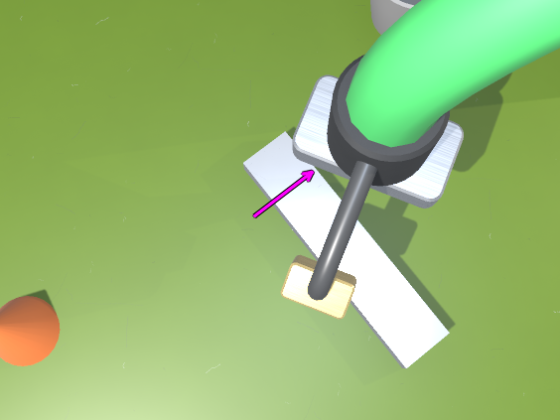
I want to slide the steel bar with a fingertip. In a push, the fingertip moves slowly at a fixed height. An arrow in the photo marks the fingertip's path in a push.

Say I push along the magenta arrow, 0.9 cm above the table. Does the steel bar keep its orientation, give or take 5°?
No
